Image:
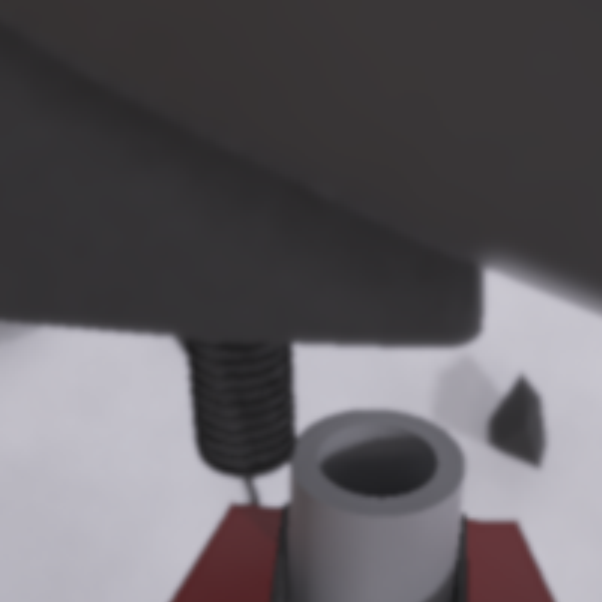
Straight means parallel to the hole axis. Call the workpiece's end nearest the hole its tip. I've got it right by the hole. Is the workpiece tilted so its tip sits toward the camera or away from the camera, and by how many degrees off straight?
Tip away from the camera, 4°
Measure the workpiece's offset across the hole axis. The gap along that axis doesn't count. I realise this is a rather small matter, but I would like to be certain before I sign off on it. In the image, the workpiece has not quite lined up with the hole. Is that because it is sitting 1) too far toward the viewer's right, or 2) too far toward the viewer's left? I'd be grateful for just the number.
2
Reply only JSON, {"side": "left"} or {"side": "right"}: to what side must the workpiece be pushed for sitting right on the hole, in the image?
{"side": "right"}
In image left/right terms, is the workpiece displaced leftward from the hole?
Yes
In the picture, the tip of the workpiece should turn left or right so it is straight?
left
